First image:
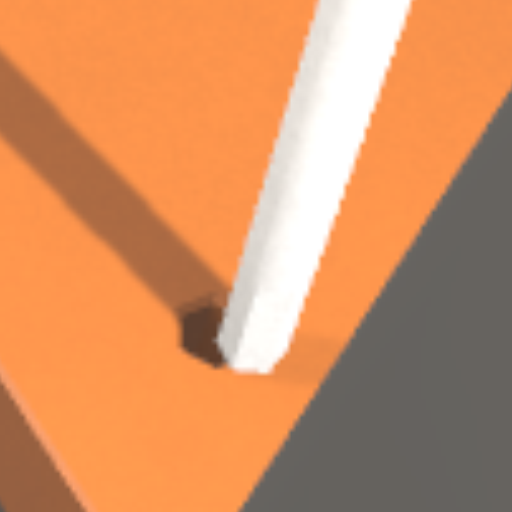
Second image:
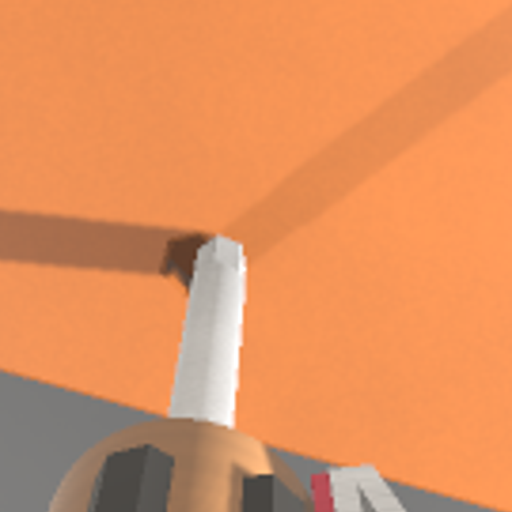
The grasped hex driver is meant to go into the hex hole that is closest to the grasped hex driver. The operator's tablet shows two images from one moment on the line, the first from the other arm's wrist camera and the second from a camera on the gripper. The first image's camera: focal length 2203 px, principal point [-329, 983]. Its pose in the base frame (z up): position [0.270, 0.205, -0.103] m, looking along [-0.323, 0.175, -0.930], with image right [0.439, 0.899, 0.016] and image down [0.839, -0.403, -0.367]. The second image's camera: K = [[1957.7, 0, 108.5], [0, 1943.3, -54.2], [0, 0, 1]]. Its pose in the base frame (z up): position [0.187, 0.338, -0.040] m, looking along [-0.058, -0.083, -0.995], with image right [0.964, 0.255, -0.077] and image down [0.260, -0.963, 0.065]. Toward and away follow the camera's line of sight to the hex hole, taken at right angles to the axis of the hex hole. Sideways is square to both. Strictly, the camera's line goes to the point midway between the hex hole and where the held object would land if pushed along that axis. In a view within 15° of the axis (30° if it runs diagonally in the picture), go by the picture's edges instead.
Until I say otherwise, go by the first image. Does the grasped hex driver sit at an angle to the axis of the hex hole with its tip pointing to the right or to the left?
Right
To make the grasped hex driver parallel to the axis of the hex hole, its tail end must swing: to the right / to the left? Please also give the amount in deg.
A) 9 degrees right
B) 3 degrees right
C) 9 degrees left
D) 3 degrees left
B
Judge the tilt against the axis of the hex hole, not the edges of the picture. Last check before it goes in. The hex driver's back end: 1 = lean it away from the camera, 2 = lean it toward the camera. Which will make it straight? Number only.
1
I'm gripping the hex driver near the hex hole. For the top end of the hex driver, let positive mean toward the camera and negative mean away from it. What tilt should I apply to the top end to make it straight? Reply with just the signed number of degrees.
-3
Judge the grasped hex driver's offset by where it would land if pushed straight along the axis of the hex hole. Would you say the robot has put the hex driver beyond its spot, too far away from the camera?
No
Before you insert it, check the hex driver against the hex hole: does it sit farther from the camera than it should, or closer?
Closer
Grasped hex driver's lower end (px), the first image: [250, 348]
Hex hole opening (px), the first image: [216, 330]
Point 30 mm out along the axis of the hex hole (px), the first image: [332, 24]
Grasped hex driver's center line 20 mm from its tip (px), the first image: [310, 166]
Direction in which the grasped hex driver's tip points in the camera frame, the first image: [0.05, 0.34, 0.94]
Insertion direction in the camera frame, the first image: [-0.02, 0.37, 0.93]
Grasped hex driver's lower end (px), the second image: [221, 258]
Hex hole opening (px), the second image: [193, 263]
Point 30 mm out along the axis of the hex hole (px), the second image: [181, 339]
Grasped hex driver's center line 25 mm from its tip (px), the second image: [211, 338]
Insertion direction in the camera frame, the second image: [0.08, -0.07, 0.99]
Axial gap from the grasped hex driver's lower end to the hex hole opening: 0.3 mm
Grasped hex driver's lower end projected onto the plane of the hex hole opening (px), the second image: [221, 257]
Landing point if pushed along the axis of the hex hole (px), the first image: [249, 350]
